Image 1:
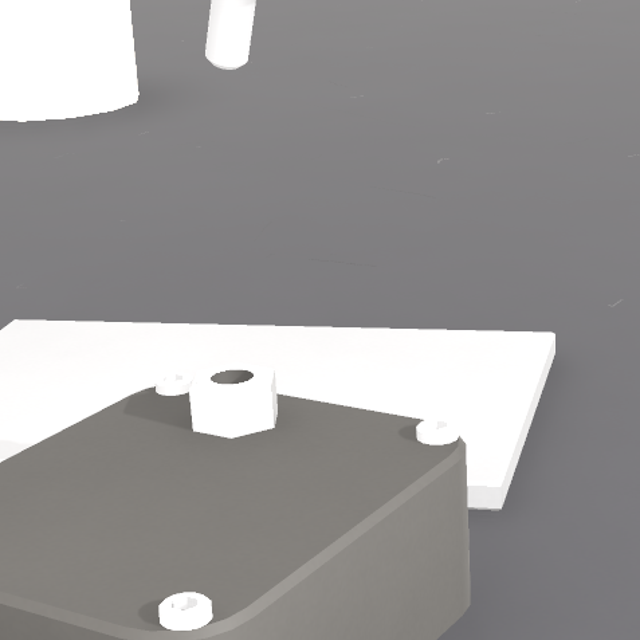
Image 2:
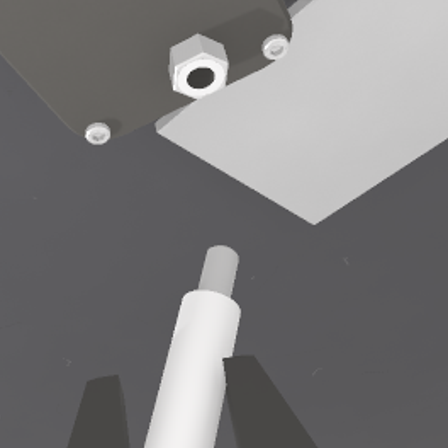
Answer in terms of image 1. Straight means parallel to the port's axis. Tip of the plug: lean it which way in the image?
Right

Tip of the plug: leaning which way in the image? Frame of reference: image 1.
Left

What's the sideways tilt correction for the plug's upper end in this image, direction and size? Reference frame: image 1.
Left, 11°

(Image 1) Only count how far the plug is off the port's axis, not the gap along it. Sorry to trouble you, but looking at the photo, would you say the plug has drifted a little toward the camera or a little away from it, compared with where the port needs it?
toward

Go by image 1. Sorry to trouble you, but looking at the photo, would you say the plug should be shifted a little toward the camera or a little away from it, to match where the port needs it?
away

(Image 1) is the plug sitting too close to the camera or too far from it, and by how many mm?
too close to the camera, 2.7 mm

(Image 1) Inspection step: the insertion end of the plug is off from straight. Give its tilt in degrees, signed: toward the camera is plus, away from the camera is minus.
-19°

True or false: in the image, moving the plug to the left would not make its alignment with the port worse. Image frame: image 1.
True
